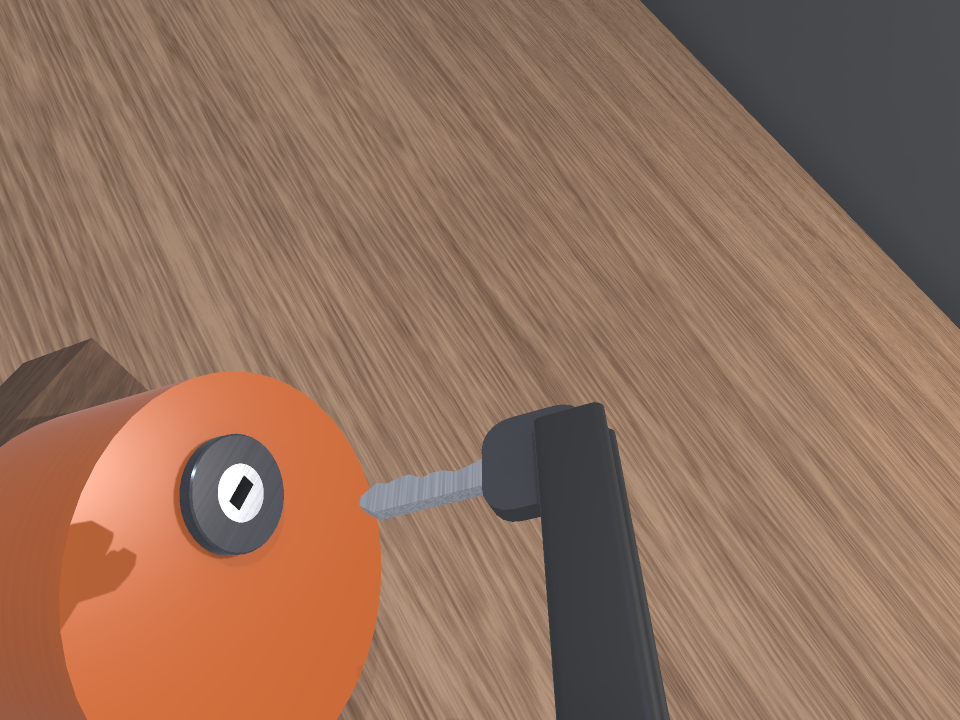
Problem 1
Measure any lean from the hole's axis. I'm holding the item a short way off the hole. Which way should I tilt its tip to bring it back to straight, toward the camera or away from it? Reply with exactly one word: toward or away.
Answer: away
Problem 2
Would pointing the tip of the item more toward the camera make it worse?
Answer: Yes
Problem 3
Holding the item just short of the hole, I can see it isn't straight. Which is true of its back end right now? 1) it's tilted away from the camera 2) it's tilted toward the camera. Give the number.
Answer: 1
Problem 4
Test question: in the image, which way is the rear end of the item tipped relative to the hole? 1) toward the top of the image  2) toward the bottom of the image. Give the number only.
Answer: 1
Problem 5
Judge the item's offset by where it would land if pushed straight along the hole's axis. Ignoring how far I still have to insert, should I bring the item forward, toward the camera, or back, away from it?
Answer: I should bring it back.
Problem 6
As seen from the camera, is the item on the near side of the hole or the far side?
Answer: near
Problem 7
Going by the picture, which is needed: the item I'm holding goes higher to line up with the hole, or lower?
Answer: higher
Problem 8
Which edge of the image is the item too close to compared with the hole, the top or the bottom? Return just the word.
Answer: bottom
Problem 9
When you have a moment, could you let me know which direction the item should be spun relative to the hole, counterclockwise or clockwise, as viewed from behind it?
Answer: Clockwise
